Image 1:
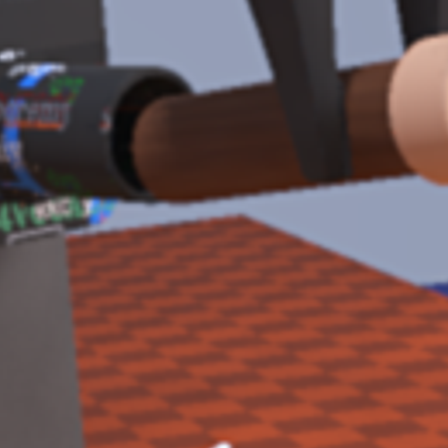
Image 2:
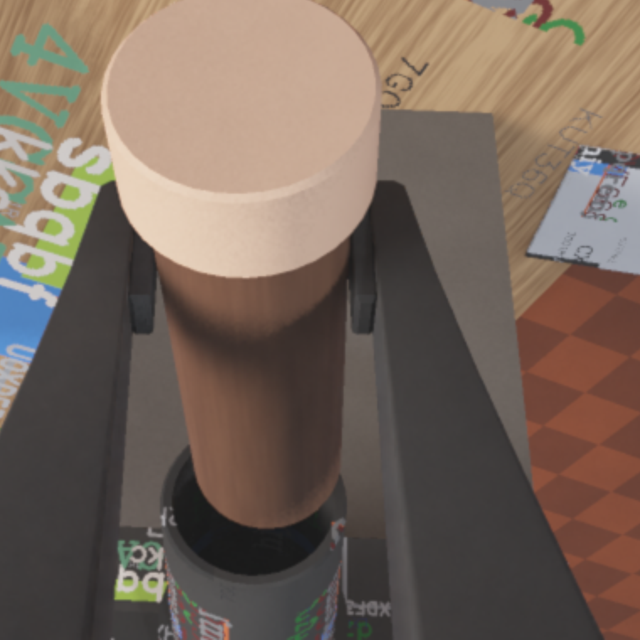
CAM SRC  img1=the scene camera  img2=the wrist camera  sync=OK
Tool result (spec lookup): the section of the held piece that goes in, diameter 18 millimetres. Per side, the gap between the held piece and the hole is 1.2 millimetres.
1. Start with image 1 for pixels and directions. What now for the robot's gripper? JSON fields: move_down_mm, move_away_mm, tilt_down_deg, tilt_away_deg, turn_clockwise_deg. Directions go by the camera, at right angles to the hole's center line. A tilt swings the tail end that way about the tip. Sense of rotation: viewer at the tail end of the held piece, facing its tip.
{"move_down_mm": -2.8, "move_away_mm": 1.2, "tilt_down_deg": 8, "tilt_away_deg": -1, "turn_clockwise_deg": 0}
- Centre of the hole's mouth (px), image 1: (155, 135)
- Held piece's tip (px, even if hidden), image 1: (166, 152)
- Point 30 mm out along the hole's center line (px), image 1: (279, 140)
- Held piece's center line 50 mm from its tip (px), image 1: (386, 120)
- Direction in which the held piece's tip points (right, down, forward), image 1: [-0.63, 0.08, 0.77]
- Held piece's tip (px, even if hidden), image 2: (267, 463)
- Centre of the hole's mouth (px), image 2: (253, 499)
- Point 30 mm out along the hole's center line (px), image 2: (253, 357)
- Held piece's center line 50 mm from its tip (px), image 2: (251, 239)
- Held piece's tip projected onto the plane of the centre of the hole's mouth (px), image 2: (267, 481)
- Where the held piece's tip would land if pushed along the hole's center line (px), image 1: (149, 151)
